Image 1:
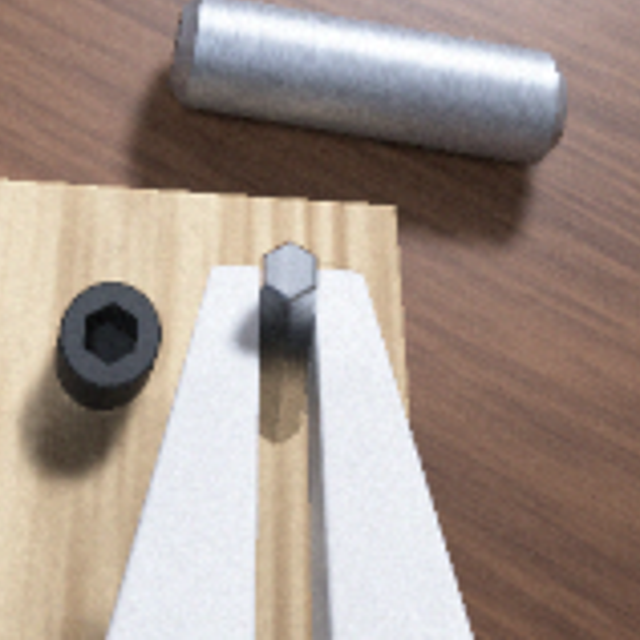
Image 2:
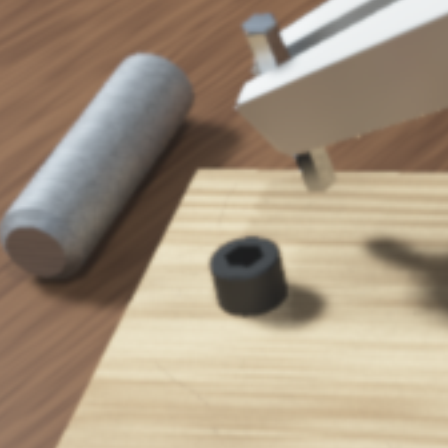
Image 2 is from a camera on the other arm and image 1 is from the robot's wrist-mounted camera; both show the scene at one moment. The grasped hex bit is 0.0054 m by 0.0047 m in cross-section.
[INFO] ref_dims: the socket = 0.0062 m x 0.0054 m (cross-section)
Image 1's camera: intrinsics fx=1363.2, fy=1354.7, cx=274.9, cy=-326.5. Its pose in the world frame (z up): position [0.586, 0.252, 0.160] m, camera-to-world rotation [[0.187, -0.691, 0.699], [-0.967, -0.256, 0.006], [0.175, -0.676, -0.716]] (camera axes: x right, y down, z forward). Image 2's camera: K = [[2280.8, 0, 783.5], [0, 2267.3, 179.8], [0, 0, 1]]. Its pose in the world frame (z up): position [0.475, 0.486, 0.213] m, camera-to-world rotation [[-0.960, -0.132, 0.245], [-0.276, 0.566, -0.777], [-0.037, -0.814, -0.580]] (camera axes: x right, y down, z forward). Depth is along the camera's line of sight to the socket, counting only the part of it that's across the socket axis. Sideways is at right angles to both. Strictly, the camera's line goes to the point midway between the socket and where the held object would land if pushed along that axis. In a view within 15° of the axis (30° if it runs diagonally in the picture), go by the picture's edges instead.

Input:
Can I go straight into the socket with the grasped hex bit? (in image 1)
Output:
No. Tilt the grasped hex bit's rear end 9° right, pivoting on its bottom. Shift the grasped hex bit 18.5 mm left. Then guide it straight in.
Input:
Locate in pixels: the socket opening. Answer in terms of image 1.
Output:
(110, 333)
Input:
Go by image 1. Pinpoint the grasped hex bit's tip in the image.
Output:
(276, 418)
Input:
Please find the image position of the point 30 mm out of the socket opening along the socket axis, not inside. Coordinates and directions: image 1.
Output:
(141, 220)
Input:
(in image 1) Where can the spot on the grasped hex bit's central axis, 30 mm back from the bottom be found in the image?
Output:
(289, 280)
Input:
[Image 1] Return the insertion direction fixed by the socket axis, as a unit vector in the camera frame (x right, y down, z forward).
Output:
[-0.18, 0.68, 0.72]
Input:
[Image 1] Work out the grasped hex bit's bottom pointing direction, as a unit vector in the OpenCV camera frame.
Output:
[-0.04, 0.75, 0.66]
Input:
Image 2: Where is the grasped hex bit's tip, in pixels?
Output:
(321, 182)
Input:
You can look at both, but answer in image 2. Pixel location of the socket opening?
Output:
(244, 255)
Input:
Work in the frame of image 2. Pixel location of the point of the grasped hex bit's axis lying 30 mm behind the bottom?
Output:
(263, 33)
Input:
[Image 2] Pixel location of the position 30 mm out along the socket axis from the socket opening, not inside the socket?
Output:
(207, 87)
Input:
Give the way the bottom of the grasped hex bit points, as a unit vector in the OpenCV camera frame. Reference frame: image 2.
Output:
[0.14, 0.72, 0.68]
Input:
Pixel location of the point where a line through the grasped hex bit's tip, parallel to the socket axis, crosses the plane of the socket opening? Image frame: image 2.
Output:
(322, 190)
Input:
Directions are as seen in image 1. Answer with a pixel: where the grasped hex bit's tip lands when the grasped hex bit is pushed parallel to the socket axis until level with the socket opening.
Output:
(273, 422)
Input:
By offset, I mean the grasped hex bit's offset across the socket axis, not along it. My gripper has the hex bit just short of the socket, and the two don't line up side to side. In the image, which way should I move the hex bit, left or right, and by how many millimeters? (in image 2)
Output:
Left, 13.2 mm
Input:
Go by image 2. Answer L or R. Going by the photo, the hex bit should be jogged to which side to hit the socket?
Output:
L
